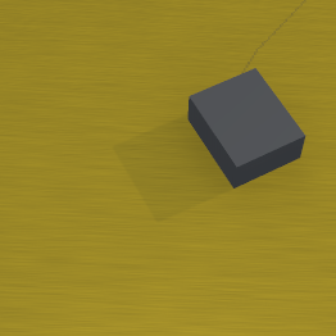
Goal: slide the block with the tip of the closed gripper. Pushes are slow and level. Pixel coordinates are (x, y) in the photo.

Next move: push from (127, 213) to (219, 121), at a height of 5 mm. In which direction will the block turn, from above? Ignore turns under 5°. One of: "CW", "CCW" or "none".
CW
